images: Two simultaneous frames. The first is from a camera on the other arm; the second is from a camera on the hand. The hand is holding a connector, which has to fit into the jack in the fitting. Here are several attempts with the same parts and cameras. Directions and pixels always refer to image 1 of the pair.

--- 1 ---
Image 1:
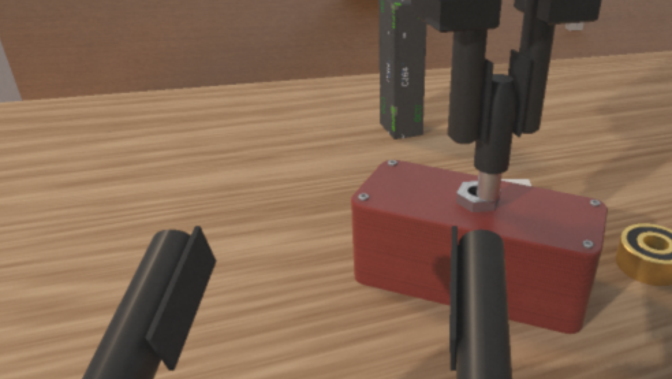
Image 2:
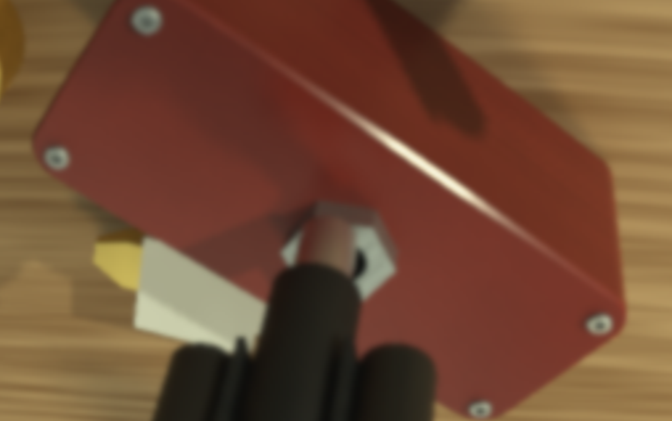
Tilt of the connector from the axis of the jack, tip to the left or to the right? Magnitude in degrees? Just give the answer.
0°
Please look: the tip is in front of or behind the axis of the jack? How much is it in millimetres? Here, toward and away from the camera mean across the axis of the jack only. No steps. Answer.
in front, 5 mm
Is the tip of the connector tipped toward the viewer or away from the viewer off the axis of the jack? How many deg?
0°
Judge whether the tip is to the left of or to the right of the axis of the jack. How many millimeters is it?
right, 4 mm
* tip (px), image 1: (487, 197)
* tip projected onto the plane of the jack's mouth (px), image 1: (487, 198)

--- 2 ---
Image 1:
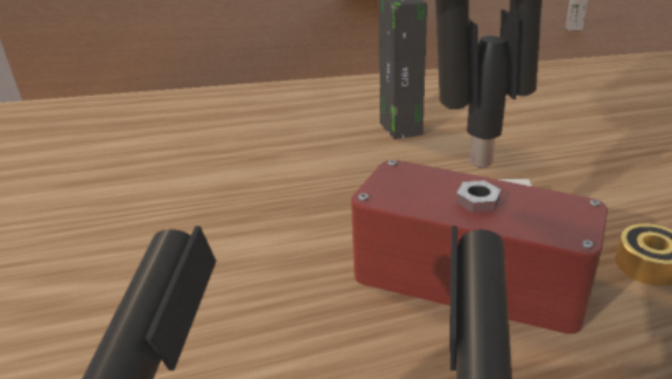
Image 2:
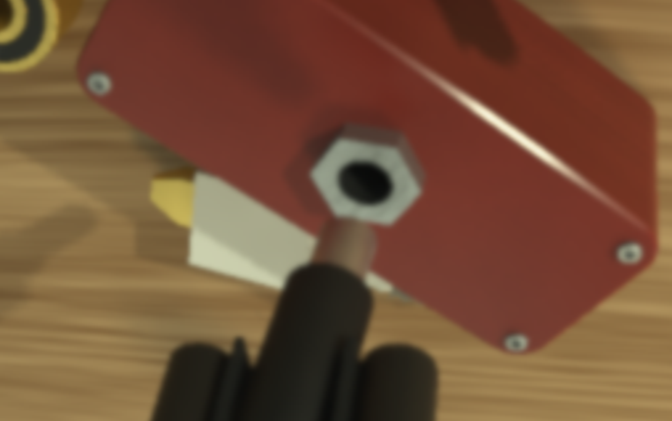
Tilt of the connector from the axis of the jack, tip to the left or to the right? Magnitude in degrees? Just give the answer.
0°
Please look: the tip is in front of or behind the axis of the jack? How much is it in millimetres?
0 mm
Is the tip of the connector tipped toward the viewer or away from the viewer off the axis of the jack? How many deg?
0°
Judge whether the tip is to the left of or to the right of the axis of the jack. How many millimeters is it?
0 mm
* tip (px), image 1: (481, 164)
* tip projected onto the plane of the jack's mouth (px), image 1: (478, 191)

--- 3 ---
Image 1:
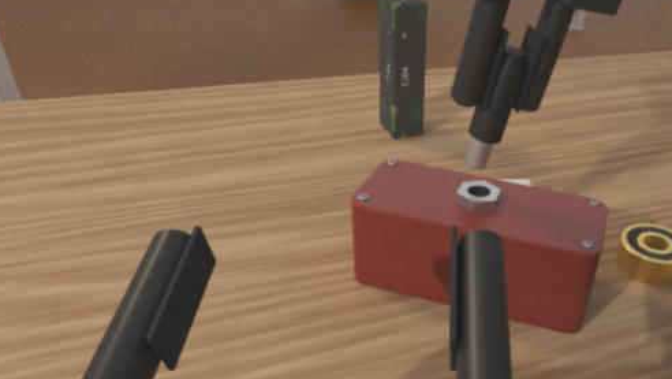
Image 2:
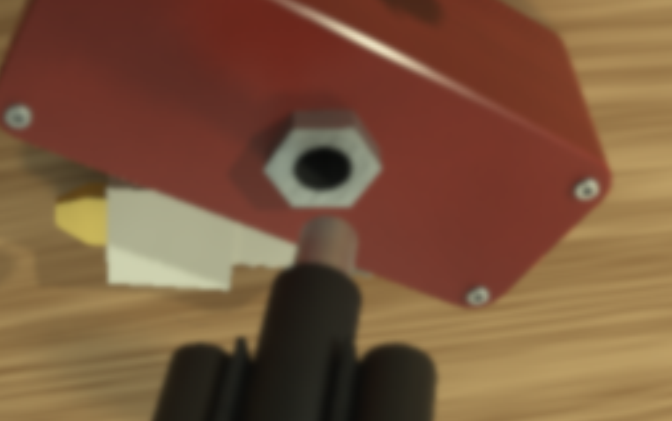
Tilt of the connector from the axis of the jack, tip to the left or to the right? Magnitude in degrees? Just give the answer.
left, 11°
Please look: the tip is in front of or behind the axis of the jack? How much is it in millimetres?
behind, 5 mm
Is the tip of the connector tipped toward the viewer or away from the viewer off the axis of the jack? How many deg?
0°
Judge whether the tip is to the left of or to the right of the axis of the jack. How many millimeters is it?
left, 3 mm
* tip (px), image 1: (474, 166)
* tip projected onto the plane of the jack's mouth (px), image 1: (473, 184)
